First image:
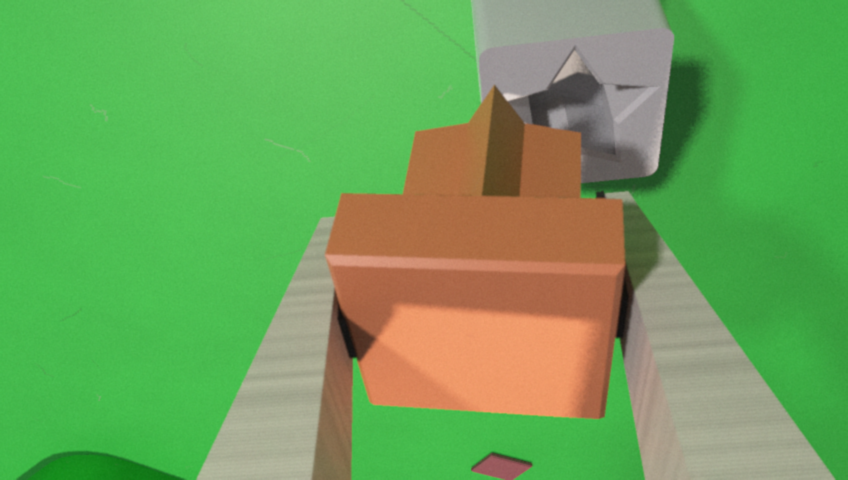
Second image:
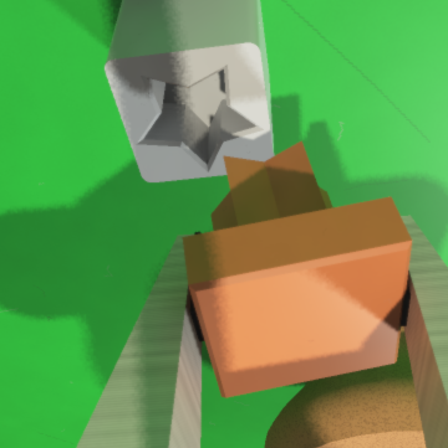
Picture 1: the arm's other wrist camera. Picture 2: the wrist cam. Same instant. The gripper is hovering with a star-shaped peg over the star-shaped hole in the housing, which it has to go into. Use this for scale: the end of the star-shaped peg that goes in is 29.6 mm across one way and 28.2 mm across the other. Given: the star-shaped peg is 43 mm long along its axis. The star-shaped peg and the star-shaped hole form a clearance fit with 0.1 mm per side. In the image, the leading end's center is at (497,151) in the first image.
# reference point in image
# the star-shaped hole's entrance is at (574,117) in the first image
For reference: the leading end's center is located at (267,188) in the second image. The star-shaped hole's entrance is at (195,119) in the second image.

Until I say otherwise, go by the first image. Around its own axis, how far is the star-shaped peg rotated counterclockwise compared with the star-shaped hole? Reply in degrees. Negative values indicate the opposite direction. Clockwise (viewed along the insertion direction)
-1
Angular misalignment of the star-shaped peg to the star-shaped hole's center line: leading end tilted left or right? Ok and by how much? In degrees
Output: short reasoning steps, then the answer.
Leading end at (497,151)
30 mm back along its center line: (484,280)
If it were straight, that would be at (512,279)
The difference has a component of 28.1 px left
At about 6.29 px/mm, that's 28.1 / 6.29 = 4.5 mm
Its tail end leans asin(4.5 / 30) = 9° that way, so its leading end points right
So: right, 9°
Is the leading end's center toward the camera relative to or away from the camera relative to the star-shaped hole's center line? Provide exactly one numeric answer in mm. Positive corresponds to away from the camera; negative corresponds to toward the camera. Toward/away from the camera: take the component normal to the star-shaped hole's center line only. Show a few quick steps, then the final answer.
The first image: leading end at (497,151), star-shaped hole at (574,117)
The second image: leading end at (267,188), star-shaped hole at (195,119)
Let g be the gap along the axis, d the offset away from the first image's camera, and s the offset to the right in the first image
s ≈ -15.5 mm
In the first image it looks 2.8 mm out along the axis: 0.66 g + 0.75 d + 0.05 s = 2.8
In the second image it looks 14.8 mm out along the axis: 0.59 g - 0.75 d + 0.29 s = 14.8
Solving: g = 18.3 mm, d = -11.3 mm
So: -11.3
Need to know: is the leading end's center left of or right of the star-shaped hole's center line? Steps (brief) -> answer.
Leading end at (497,151), star-shaped hole at (574,117)
Gap along the axis ≈ 18.3 mm
Pushed straight in, it lands at (490,89)
Its miss has a component of 77.9 px left
Scale that way ≈ 5.02 px/mm
Offset = 77.9 / 5.02 = 15.5 mm
So: left
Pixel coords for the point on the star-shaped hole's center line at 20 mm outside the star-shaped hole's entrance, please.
(589,185)
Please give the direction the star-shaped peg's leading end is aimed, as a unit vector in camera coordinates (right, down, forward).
[0.13, -0.76, 0.64]
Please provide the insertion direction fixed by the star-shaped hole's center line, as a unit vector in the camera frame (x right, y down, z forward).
[-0.02, -0.75, 0.66]
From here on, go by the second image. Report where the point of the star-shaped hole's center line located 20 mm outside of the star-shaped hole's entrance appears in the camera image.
(191,171)
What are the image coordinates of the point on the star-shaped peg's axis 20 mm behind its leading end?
(283,247)
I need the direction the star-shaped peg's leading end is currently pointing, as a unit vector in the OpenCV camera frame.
[-0.17, -0.72, 0.67]
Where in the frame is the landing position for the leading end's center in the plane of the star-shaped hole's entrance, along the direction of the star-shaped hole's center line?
(265,141)
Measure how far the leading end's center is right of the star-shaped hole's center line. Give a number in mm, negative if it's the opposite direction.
18.0
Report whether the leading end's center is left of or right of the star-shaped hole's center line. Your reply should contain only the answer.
right
